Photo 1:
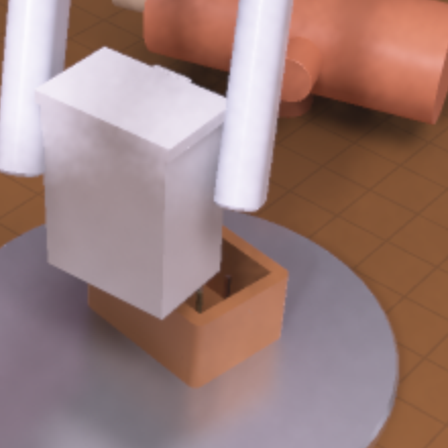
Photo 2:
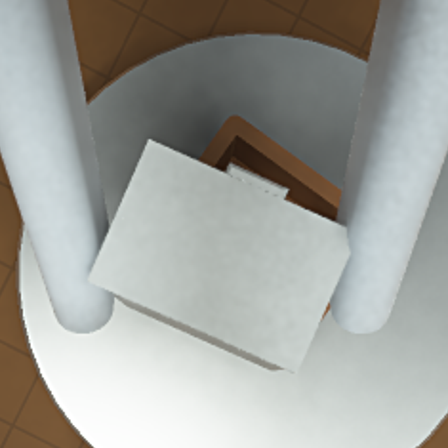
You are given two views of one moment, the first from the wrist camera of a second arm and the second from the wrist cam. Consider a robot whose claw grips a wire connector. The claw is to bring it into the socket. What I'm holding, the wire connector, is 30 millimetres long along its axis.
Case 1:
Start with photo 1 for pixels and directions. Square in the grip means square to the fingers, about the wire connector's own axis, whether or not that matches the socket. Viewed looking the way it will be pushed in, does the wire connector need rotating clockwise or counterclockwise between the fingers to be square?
counterclockwise
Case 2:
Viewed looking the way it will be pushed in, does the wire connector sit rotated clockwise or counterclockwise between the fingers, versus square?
clockwise
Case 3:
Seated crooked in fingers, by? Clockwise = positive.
+24°
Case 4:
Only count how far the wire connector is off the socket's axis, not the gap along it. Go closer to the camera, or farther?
Farther.
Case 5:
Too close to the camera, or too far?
Too close.
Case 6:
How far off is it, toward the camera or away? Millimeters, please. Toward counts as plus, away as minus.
+7.1 mm
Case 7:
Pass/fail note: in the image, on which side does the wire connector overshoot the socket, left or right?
Left
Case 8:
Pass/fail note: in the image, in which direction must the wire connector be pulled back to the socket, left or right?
Right
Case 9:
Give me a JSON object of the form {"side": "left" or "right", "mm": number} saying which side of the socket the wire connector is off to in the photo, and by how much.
{"side": "left", "mm": 8.1}
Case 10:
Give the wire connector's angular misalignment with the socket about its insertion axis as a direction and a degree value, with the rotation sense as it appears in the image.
anticlockwise 11 deg
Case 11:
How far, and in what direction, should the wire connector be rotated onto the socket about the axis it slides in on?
11 degrees clockwise
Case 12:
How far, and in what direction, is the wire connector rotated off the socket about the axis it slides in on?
11 degrees counterclockwise
